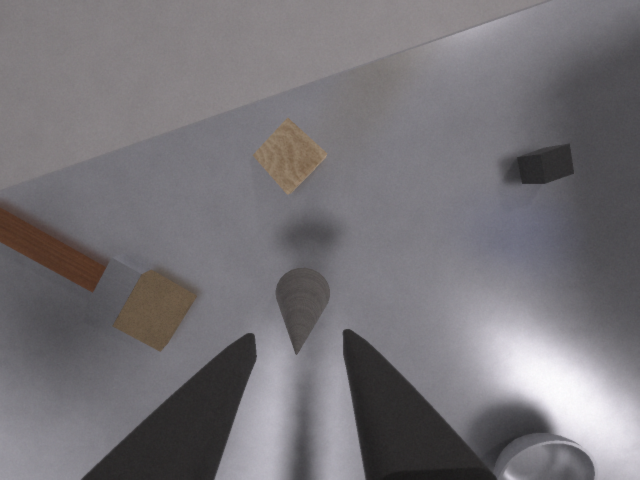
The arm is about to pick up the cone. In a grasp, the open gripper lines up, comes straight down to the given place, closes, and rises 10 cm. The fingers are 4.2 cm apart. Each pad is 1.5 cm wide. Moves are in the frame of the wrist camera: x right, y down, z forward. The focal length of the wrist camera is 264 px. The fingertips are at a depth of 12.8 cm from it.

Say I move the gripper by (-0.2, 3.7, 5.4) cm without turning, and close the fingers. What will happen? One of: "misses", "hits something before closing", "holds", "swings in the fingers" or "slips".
misses
